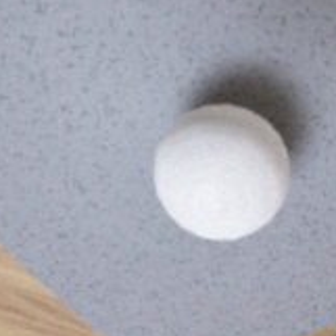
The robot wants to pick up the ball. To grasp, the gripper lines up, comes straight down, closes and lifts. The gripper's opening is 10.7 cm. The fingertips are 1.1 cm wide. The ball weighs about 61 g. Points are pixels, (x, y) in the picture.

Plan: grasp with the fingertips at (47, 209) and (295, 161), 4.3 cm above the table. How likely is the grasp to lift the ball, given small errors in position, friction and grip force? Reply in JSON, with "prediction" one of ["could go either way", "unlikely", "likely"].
{"prediction": "could go either way"}
